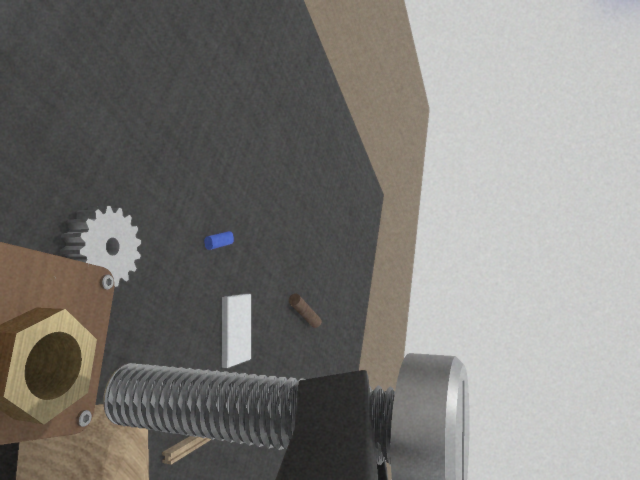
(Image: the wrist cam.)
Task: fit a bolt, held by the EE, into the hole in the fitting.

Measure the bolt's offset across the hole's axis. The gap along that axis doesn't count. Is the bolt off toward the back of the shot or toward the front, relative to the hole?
Toward the back
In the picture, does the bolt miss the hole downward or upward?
It misses downward in the picture.
